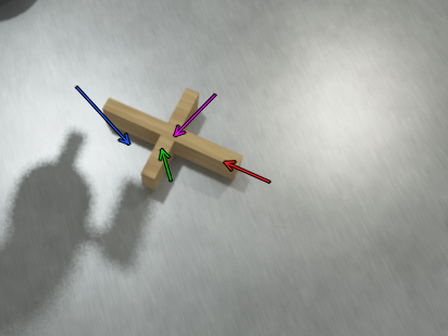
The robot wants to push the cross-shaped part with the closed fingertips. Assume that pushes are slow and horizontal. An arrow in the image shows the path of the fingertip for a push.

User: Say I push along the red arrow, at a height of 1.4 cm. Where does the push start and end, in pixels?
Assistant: From [269, 181] to [225, 162]

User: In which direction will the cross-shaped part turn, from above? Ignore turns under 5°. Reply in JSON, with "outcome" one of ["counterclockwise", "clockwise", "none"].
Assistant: {"outcome": "none"}
